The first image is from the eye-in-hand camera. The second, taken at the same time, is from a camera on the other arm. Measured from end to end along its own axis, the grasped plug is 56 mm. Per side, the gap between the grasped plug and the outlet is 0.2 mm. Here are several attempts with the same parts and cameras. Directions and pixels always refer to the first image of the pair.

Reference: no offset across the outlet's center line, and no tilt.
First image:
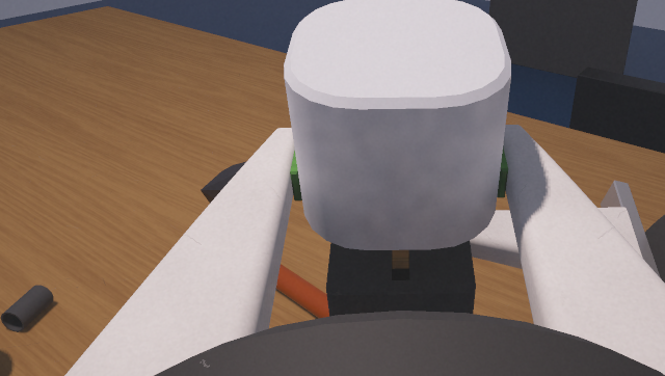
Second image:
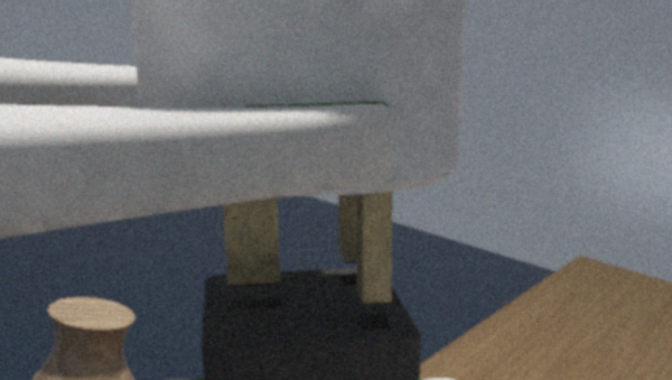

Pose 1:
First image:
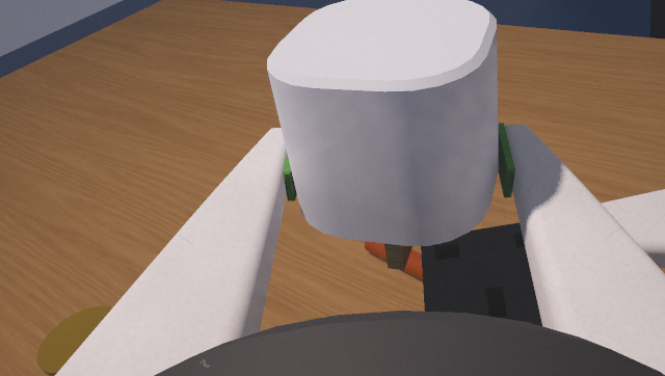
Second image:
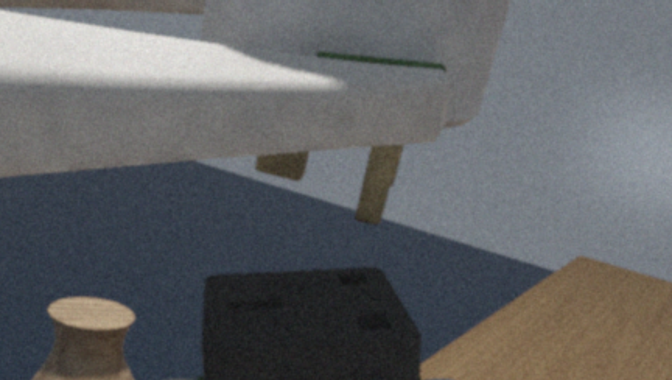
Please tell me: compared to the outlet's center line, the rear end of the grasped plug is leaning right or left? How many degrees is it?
right, 10°
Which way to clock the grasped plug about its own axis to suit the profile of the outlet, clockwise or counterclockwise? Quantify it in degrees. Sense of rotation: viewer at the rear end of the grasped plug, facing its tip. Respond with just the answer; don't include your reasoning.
counterclockwise, 15°
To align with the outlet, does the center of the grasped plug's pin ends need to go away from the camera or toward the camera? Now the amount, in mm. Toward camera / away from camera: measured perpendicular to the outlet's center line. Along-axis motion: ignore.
toward, 8.4 mm
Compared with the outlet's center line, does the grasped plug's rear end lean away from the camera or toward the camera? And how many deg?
away, 10°
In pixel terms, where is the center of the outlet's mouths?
[491, 275]
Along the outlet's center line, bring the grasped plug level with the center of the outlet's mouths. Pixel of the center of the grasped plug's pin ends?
[420, 269]

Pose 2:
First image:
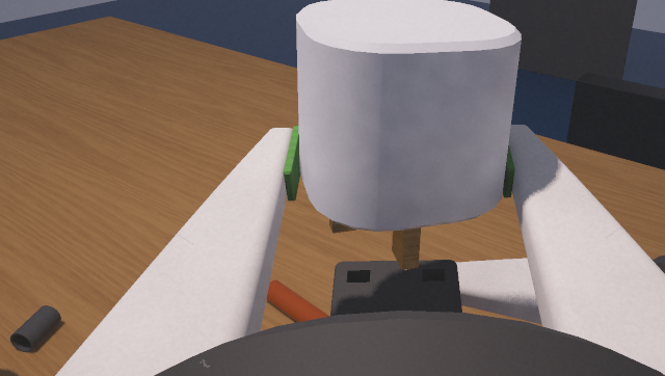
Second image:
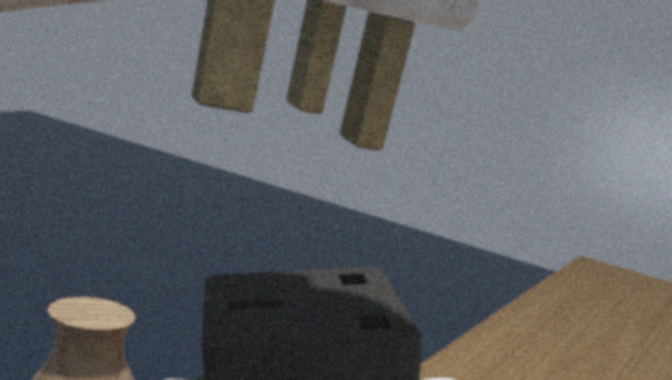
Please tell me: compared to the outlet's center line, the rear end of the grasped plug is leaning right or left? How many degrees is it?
right, 3°
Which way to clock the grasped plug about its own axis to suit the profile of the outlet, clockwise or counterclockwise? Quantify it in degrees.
clockwise, 17°
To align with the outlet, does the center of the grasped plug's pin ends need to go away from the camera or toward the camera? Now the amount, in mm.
away, 3.9 mm
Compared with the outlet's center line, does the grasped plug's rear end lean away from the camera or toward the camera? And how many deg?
away, 14°
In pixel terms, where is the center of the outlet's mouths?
[396, 302]
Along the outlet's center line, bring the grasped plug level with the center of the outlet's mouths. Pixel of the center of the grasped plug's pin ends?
[396, 314]

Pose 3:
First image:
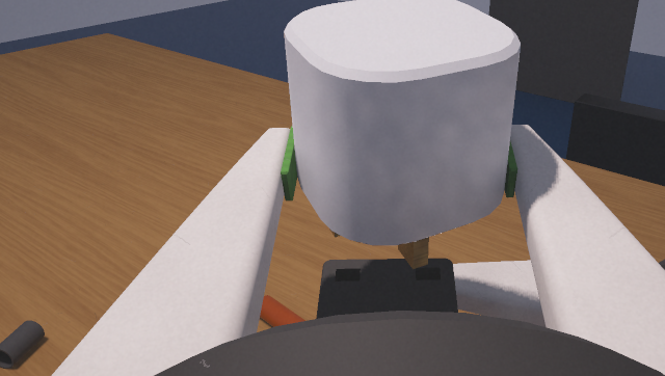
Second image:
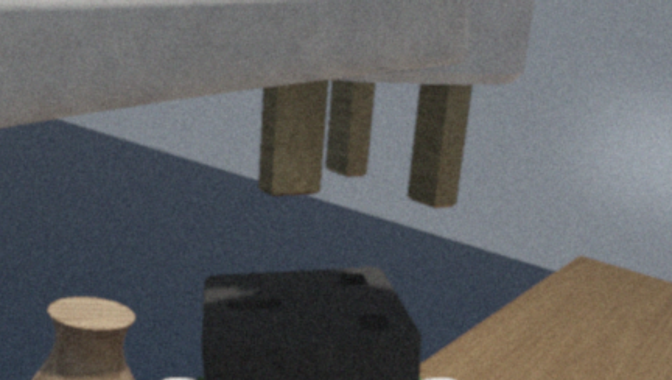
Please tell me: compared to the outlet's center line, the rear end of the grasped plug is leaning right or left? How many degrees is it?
right, 1°
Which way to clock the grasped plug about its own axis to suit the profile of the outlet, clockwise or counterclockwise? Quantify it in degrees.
clockwise, 26°
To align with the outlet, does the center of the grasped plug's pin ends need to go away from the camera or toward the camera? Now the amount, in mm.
toward, 4.7 mm
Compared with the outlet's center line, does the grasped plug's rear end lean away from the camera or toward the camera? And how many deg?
away, 5°
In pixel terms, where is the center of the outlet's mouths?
[387, 302]
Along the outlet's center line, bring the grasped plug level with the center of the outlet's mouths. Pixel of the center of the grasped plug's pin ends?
[399, 287]

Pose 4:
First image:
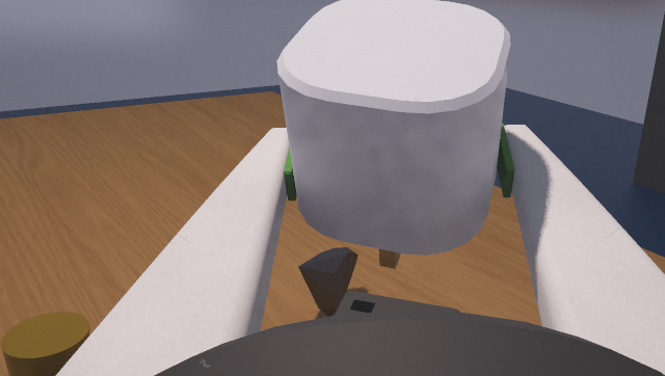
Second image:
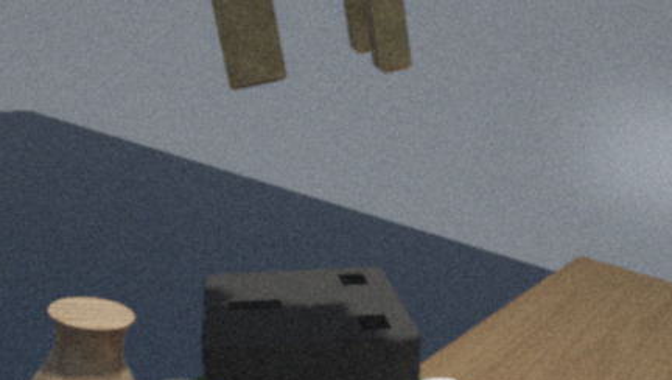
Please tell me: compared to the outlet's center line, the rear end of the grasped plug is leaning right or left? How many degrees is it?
0°
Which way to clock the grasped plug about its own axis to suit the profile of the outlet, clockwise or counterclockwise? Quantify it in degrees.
0°
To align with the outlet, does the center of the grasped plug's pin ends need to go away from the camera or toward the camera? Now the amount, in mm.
toward, 0.8 mm
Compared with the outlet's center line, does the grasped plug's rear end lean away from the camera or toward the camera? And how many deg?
toward, 10°
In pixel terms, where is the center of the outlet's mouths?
[389, 336]
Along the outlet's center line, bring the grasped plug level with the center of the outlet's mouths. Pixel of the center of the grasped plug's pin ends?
[402, 333]

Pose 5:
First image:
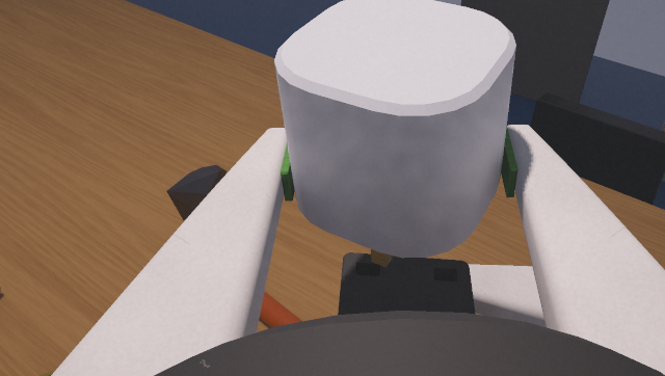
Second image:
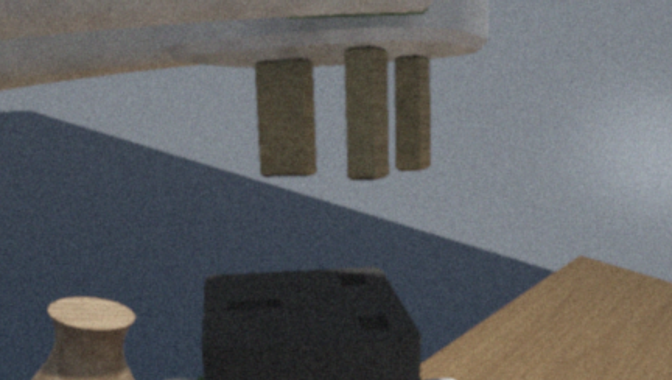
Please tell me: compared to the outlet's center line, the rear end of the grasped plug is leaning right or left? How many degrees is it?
left, 7°
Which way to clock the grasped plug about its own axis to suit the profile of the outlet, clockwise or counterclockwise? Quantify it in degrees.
counterclockwise, 28°
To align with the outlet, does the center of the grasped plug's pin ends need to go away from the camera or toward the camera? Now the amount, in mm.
toward, 4.9 mm
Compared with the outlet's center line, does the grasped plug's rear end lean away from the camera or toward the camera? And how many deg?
toward, 1°
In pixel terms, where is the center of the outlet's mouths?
[407, 299]
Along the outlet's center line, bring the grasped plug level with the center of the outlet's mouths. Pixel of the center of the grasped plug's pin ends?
[392, 282]
